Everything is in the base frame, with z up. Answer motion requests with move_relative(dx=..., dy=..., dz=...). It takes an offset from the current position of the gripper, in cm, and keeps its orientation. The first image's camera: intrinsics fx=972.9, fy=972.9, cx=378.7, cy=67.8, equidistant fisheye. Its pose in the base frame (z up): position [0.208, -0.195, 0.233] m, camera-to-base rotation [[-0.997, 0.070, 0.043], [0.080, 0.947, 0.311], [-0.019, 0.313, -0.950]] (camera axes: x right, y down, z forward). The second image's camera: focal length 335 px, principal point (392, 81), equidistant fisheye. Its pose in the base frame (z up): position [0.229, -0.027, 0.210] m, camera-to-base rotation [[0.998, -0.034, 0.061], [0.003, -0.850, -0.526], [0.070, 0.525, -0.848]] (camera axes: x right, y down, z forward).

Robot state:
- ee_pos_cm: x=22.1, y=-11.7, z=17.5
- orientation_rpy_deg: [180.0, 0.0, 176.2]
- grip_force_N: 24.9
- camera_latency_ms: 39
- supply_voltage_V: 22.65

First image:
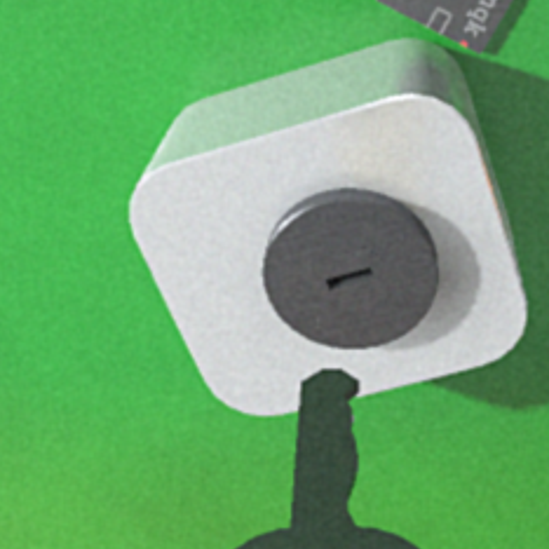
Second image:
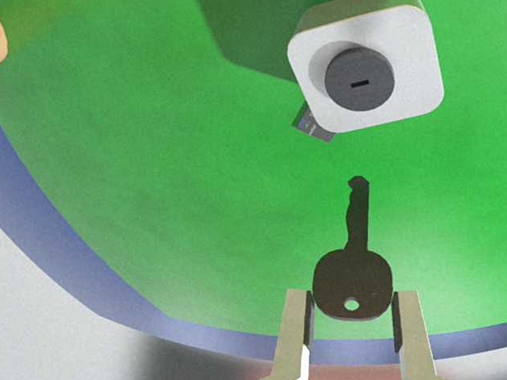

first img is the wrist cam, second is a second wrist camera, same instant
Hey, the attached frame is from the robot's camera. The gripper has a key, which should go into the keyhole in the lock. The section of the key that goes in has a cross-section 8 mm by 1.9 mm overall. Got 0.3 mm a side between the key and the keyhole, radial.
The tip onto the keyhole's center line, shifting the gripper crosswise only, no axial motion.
move_relative(dx=0.1, dy=1.2, dz=0.0)
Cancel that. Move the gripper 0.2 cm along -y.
move_relative(dx=0.0, dy=-0.2, dz=0.0)
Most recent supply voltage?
22.65 V
